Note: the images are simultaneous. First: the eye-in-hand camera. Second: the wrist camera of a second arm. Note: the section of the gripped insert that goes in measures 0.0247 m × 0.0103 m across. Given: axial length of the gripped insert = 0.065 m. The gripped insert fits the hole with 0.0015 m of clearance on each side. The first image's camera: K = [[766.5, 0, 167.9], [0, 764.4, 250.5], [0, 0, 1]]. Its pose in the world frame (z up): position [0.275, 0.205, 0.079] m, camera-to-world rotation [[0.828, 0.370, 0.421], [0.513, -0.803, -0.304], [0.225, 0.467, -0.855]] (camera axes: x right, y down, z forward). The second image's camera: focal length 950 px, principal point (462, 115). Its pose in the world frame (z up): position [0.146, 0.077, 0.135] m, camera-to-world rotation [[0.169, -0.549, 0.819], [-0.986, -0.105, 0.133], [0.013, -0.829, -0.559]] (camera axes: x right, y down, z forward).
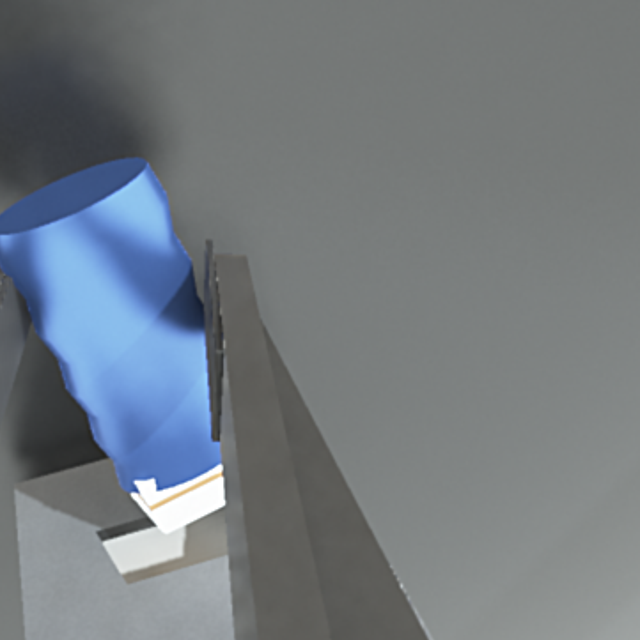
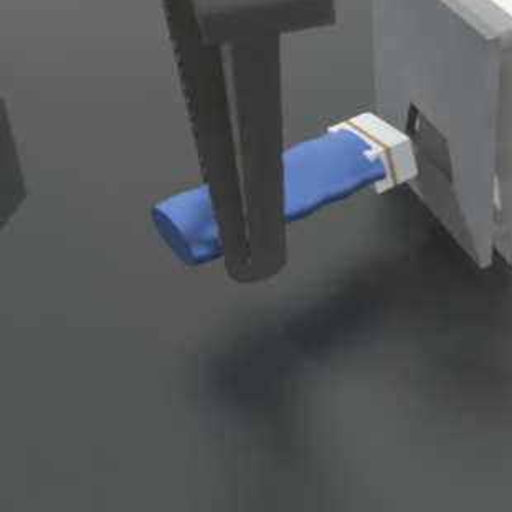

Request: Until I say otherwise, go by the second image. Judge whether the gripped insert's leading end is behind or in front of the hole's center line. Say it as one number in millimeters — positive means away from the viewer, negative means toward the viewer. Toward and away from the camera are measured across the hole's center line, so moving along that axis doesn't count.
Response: 6.1
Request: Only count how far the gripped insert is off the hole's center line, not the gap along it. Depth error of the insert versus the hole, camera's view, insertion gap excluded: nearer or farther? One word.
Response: farther
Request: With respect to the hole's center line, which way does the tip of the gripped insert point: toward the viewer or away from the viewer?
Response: Away
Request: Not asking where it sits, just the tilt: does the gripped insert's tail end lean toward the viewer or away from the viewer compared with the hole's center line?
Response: Toward
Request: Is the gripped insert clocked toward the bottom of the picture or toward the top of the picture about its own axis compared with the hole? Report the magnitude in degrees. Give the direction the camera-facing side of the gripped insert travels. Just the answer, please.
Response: 4 deg up
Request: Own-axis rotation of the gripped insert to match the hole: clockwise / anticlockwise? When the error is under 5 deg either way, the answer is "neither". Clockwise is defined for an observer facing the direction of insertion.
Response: neither
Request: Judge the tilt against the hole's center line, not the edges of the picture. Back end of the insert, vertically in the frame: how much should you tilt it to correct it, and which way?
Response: 6°, up
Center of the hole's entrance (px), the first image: (176, 537)
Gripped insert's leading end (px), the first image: (203, 490)
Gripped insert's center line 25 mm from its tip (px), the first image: (160, 396)
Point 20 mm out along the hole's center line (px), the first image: (160, 460)
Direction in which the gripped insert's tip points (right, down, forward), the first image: [0.31, 0.79, 0.53]
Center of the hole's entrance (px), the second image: (428, 139)
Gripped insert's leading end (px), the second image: (390, 140)
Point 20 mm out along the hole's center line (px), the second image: (362, 160)
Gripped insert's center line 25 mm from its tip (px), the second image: (314, 173)
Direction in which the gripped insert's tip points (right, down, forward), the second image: [0.76, -0.34, 0.56]
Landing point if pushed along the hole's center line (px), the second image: (417, 131)
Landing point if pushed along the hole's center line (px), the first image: (208, 521)
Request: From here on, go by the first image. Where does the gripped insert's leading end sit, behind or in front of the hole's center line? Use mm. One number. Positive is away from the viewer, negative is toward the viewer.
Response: 2.2
